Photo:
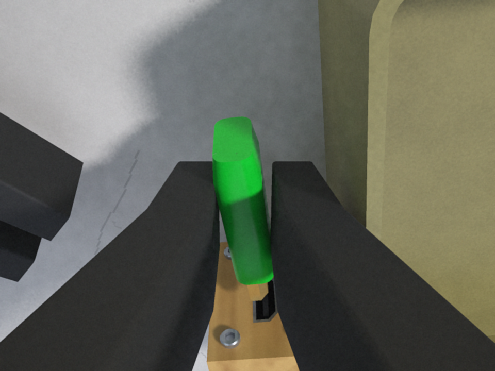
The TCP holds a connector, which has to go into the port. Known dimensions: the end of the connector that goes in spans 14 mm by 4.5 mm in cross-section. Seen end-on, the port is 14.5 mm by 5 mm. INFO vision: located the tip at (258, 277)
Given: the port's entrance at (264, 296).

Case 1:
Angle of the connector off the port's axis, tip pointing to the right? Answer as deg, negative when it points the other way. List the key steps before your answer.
Tip at (258, 277)
30 mm back along its center line: (243, 195)
If it were straight, that would be at (247, 184)
The difference has a component of 5.2 px to the left
At about 4.57 px/mm, that's 5.2 / 4.57 = 1.1 mm
Its back end leans asin(1.1 / 30) = 2° that way, so its tip points to the right
Answer: 2

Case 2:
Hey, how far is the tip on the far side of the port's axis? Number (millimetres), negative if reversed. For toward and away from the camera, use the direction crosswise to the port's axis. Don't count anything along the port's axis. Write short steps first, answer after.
Tip at (258, 277), port at (264, 296)
Gap along the axis ≈ 5.1 mm
Pushed straight in, it lands at (260, 290)
Its miss has a component of 6.3 px further from the camera
Scale that way ≈ 2.94 px/mm
Offset = 6.3 / 2.94 = 2.1 mm
Answer: 2.1

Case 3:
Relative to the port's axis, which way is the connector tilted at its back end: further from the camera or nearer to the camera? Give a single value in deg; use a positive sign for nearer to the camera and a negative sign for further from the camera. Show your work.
Tip at (258, 277)
30 mm back along its center line: (243, 195)
If it were straight, that would be at (247, 184)
The difference has a component of 9.0 px nearer to the camera
At about 2.7 px/mm, that's 9.0 / 2.7 = 3.3 mm
Its back end leans asin(3.3 / 30) = 6° that way, so its tip points further from the camera
Answer: 6

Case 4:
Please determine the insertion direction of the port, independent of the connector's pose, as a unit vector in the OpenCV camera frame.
[0.10, 0.81, 0.58]

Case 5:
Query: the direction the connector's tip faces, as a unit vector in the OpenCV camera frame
[0.13, 0.73, 0.67]
